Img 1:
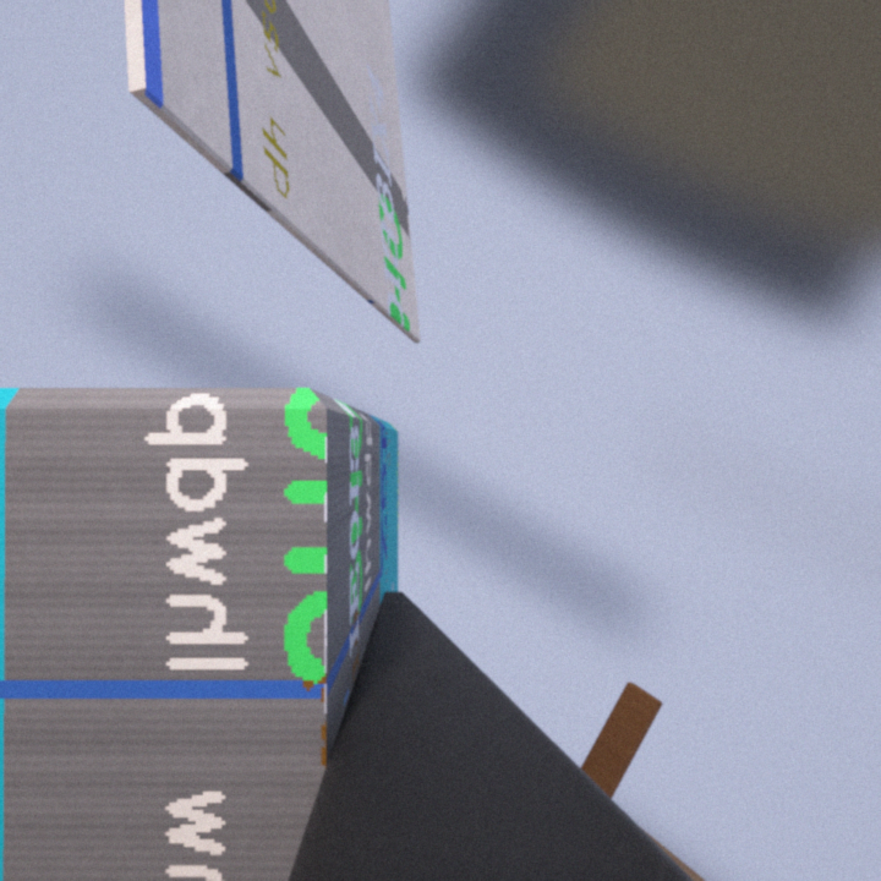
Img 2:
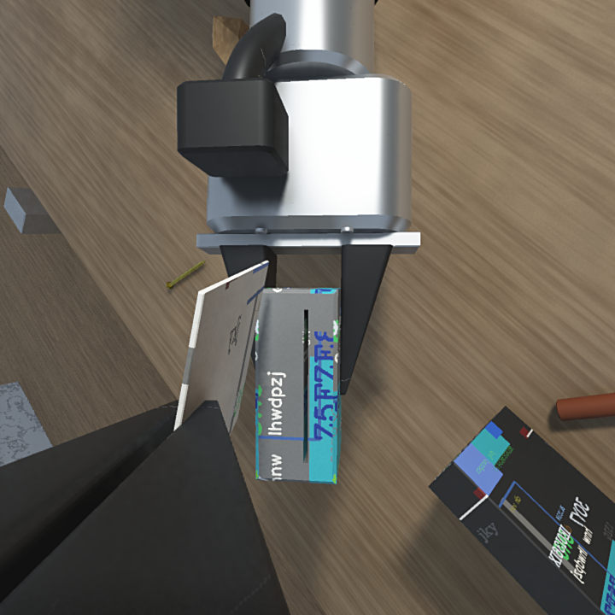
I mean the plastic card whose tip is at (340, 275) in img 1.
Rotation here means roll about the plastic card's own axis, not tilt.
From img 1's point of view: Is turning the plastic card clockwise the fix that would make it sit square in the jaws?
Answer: Yes
